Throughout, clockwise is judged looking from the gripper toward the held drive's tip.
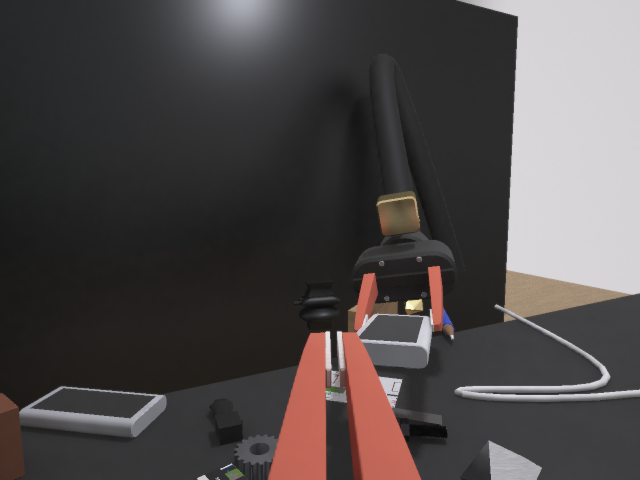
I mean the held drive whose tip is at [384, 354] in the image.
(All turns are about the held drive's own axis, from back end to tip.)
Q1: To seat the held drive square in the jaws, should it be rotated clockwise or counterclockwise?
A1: clockwise

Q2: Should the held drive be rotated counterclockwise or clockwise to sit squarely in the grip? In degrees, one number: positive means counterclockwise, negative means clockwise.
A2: -7
